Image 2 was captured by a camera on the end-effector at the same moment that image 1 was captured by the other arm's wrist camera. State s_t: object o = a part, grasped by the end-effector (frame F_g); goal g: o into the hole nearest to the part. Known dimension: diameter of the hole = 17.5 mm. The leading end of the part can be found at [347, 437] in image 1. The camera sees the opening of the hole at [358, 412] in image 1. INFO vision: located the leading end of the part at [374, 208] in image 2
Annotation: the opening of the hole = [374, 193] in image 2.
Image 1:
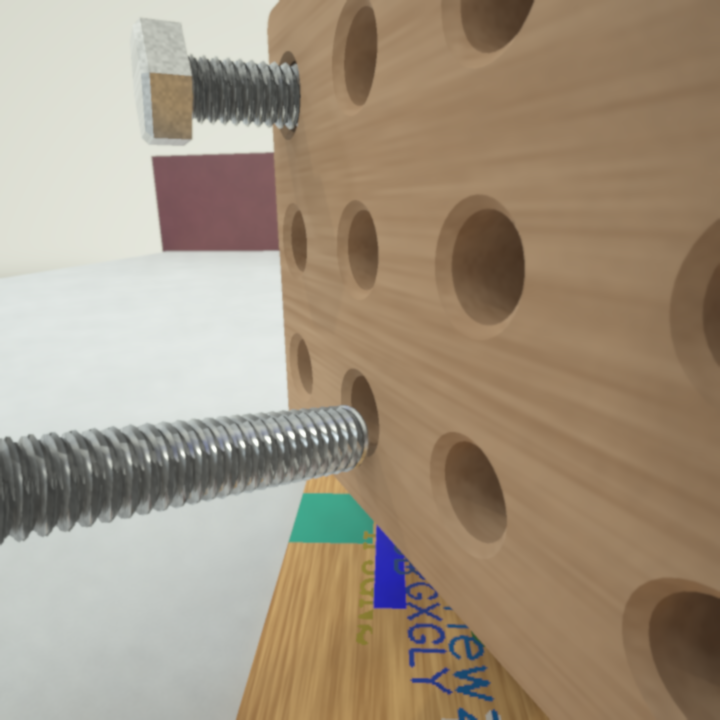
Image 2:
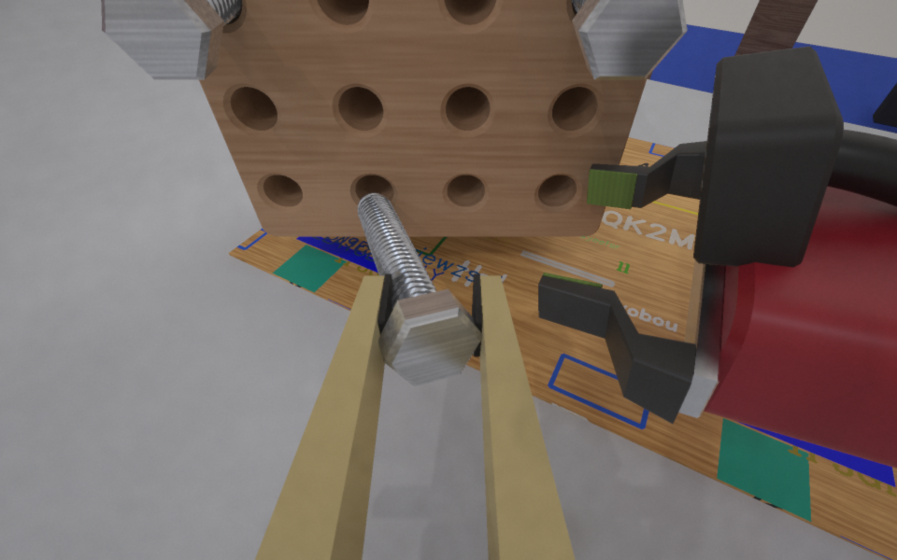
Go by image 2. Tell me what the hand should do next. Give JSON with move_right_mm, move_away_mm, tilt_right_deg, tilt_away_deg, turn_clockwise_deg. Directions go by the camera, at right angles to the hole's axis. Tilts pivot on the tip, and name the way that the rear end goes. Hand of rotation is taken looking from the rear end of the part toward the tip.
{"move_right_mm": -1.5, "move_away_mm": -5.8, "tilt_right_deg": -14, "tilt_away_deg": 18, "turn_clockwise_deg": 0}
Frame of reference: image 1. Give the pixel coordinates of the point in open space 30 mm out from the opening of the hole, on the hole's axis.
[233, 436]
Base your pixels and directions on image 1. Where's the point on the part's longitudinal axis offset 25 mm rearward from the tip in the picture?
[261, 450]
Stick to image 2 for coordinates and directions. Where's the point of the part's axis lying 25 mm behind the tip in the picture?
[384, 232]
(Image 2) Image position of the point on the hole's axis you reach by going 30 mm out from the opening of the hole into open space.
[364, 236]
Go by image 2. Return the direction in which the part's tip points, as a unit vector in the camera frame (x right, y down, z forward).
[-0.32, -0.53, 0.79]
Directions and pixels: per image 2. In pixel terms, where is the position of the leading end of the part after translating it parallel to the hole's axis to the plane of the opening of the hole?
[375, 204]
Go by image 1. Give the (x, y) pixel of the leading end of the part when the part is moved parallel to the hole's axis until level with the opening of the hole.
[358, 435]
